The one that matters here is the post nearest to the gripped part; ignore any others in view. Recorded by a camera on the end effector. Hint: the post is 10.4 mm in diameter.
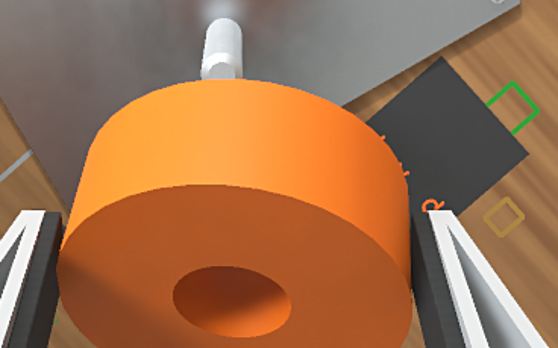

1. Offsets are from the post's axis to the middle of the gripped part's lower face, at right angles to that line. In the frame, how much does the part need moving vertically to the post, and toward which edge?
5.0 mm, toward the bottom edge
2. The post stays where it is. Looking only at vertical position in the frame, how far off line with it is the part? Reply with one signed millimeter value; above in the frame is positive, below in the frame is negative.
+5.0 mm
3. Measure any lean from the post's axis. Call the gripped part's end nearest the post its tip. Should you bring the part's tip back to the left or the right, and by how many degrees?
The left, 6°
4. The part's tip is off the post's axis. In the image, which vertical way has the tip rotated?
Up
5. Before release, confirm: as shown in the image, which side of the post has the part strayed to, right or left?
Right
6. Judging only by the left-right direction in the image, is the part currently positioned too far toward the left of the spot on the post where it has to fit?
No
